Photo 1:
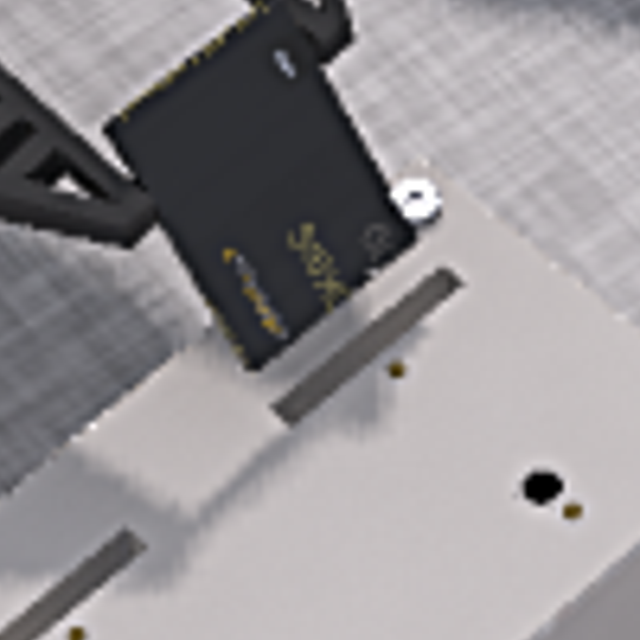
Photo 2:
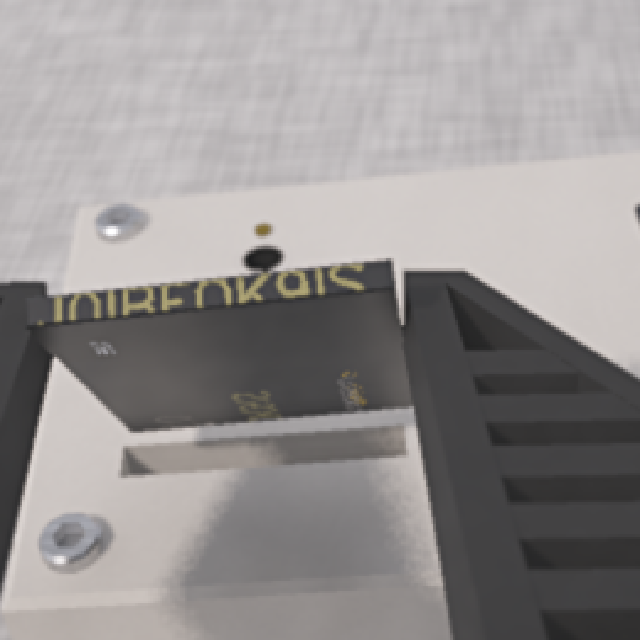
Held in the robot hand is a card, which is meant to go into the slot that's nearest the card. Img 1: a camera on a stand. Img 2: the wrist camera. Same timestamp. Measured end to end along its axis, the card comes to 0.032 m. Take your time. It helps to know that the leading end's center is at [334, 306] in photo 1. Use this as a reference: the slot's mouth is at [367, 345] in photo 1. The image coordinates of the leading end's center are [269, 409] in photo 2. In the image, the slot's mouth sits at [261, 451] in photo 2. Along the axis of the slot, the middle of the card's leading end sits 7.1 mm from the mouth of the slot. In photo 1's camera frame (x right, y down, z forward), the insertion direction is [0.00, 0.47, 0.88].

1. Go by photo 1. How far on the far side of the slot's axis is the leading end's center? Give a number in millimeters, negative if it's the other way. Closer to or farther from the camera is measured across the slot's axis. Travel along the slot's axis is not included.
1

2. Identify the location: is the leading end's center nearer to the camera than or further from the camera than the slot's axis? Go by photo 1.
further

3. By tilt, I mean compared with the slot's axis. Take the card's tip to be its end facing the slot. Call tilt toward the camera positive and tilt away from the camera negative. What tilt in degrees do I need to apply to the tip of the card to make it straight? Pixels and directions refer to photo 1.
-27.6°

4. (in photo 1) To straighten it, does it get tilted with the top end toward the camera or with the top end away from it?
Top toward

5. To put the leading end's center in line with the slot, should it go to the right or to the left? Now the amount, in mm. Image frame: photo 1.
right, 2 mm

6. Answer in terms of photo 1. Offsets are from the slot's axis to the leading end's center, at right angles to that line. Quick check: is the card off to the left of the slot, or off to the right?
It's off to the left.

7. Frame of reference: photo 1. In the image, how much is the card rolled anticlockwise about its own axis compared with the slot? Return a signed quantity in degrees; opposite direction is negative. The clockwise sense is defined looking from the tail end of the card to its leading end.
0.3

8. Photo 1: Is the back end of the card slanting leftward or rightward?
It slants leftward.

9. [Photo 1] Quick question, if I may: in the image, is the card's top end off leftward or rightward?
It is off 14.8° leftward.
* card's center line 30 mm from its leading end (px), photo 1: [200, 76]
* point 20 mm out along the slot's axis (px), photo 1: [340, 235]
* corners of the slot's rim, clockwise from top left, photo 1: [267, 408], [442, 264], [466, 283], [291, 428]
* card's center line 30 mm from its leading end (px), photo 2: [211, 302]
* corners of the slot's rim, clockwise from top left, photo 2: [122, 446], [404, 424], [407, 456], [119, 477]
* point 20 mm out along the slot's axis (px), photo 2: [229, 280]
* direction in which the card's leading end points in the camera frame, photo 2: [0.18, 0.40, 0.90]
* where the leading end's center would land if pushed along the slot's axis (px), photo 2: [279, 466]
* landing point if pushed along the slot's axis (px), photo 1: [343, 344]
